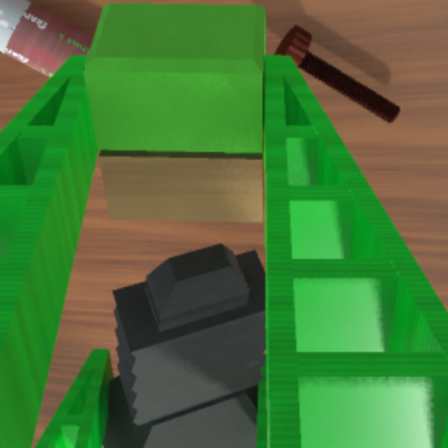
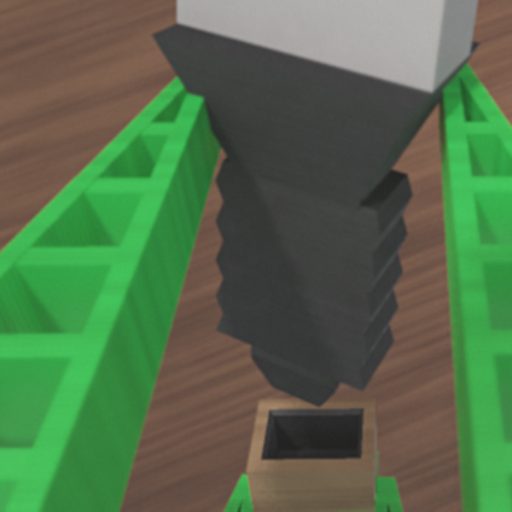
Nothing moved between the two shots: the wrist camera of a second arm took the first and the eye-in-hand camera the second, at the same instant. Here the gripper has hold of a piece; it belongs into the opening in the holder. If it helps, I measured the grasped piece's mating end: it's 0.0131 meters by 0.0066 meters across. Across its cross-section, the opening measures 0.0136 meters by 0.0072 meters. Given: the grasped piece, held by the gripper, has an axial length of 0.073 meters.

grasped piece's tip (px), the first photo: (199, 262)
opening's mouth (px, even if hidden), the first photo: (190, 184)
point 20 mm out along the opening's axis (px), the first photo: (198, 281)
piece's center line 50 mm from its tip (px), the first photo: (187, 411)
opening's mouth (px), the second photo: (313, 433)
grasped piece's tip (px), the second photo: (302, 387)
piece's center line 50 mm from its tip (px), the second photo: (322, 67)
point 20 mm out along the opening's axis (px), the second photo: (305, 345)
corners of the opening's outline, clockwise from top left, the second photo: (272, 413), (359, 412), (357, 454), (265, 455)
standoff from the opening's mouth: 13 mm
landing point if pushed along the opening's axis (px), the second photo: (308, 444)
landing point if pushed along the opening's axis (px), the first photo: (194, 195)
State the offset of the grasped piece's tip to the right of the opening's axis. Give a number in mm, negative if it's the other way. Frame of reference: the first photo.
0
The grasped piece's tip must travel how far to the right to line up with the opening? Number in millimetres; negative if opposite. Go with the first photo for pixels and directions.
0
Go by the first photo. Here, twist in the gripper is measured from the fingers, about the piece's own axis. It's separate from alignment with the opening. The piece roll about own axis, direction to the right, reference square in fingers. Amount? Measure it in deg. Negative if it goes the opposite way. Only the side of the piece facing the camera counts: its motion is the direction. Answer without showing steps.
23
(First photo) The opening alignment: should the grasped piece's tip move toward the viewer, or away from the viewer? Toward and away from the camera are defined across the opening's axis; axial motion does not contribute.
away
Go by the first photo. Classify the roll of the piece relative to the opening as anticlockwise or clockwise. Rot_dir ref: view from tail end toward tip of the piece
clockwise
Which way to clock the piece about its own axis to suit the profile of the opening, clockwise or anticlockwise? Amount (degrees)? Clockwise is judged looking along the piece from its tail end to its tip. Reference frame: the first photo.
anticlockwise, 24 degrees
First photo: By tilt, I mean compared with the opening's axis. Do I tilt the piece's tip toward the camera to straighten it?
No.
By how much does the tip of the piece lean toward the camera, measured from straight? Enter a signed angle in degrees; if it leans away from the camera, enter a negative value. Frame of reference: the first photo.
7°
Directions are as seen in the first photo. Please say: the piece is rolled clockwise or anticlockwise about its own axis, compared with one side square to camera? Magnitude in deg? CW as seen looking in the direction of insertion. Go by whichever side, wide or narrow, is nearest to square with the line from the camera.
clockwise, 23 degrees
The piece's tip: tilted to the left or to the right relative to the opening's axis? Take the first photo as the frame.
right
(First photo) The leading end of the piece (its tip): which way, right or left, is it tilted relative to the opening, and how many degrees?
Right, 5°
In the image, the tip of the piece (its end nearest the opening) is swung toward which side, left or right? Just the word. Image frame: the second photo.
left
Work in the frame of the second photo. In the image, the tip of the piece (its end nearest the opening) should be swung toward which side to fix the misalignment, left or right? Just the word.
right
